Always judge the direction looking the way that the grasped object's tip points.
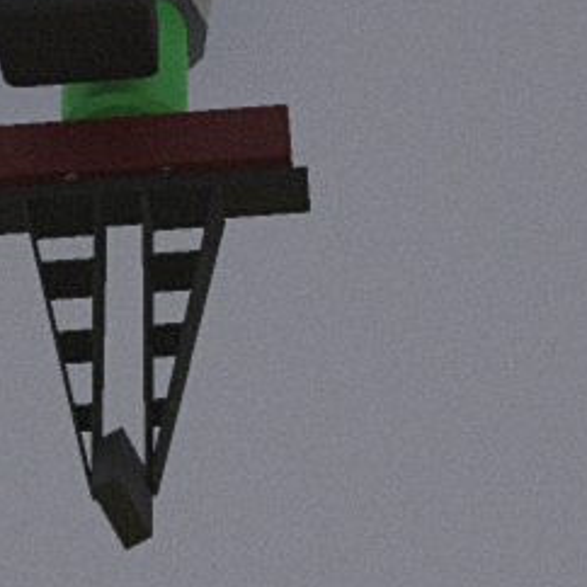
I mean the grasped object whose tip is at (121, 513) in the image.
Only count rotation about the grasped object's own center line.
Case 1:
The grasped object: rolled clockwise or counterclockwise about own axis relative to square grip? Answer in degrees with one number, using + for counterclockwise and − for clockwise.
-23.3
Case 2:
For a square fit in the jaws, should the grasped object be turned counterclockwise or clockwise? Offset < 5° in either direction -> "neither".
counterclockwise
